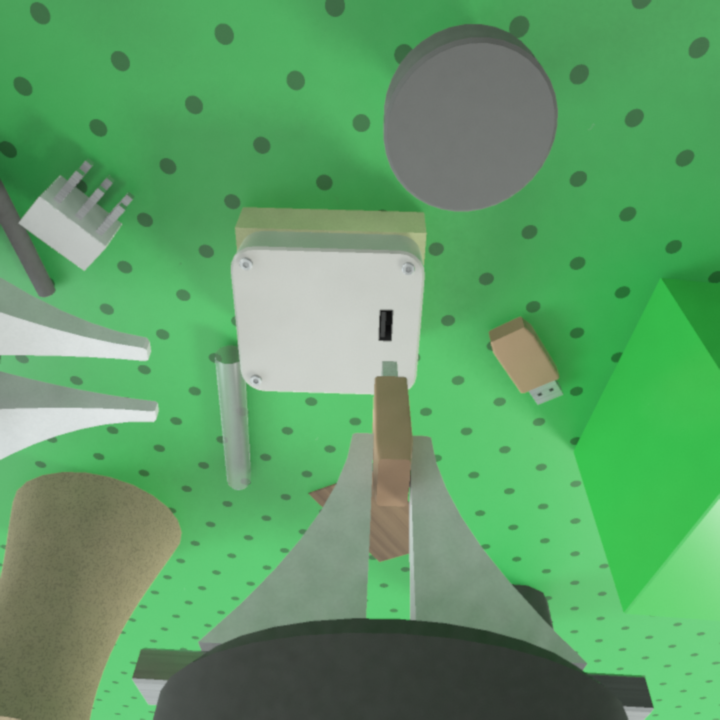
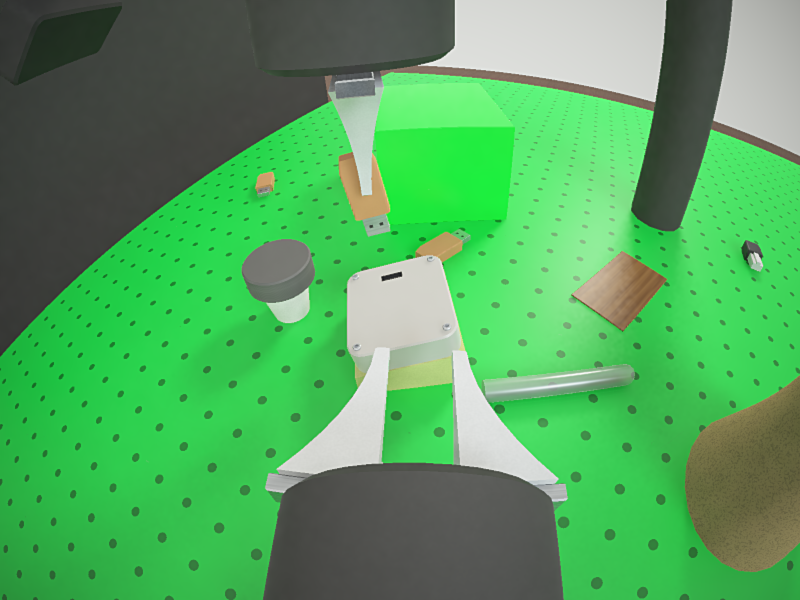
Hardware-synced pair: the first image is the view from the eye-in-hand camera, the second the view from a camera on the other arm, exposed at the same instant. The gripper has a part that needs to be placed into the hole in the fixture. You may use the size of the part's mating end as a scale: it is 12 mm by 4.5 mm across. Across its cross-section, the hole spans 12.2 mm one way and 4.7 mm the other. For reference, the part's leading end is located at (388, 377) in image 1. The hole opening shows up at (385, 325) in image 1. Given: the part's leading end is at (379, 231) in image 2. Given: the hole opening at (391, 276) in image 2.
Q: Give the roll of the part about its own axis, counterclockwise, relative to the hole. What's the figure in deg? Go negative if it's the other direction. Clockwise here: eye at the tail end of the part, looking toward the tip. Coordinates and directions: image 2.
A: 0

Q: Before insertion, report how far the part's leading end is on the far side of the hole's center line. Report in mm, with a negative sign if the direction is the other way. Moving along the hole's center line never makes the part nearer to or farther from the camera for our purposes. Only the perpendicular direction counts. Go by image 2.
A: 0.4
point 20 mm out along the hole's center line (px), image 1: (386, 355)
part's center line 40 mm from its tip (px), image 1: (392, 469)
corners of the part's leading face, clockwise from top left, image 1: (381, 360), (397, 360), (395, 394), (380, 394)
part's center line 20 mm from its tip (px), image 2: (368, 199)
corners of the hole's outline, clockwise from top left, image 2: (381, 276), (401, 271), (402, 276), (381, 281)
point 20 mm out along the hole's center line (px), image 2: (382, 249)
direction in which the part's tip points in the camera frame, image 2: [0.23, 0.69, 0.69]
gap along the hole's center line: 31.0 mm
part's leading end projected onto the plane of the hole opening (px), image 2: (393, 275)
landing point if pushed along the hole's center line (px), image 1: (387, 328)

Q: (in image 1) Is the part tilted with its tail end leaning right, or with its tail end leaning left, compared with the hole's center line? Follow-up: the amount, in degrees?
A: right, 1°
